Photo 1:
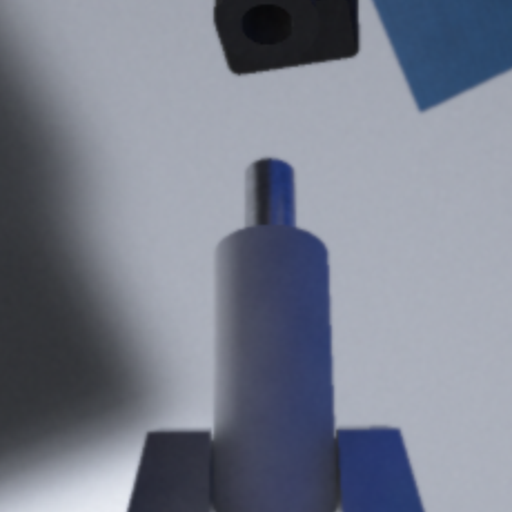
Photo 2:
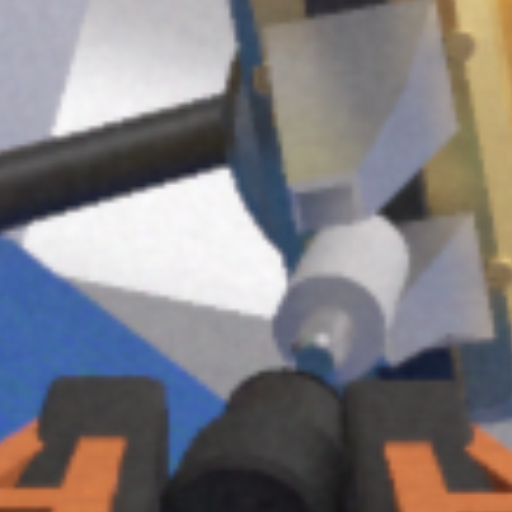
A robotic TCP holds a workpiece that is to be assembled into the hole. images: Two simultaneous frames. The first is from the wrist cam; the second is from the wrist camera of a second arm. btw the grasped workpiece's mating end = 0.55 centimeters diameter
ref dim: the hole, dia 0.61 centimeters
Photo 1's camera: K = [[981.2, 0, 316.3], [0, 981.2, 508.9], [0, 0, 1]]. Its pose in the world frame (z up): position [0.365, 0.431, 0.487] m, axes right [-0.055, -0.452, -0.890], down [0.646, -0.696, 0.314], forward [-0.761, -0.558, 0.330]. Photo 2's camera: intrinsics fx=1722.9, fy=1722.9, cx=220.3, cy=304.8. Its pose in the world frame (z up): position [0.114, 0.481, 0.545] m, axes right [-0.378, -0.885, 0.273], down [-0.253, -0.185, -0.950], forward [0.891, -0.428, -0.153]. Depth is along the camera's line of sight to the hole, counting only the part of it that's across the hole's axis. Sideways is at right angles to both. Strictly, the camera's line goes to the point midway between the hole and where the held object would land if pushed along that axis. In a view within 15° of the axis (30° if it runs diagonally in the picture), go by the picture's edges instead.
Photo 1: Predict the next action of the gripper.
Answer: It's lined up and straight, so push it straight in.
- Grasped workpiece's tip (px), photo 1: [269, 168]
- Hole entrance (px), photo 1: [267, 24]
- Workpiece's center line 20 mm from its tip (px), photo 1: [272, 334]
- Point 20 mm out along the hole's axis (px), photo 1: [270, 173]
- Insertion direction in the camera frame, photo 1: [-0.03, -0.95, 0.30]
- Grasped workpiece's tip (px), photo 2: [315, 362]
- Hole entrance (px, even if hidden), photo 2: [286, 432]
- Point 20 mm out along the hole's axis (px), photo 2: [316, 360]
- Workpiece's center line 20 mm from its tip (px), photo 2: [339, 304]
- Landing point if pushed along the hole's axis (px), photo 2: [286, 431]
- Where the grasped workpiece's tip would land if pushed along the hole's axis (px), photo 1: [267, 24]

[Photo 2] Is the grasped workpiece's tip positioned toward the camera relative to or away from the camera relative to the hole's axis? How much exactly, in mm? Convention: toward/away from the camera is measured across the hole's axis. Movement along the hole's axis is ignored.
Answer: 0 mm
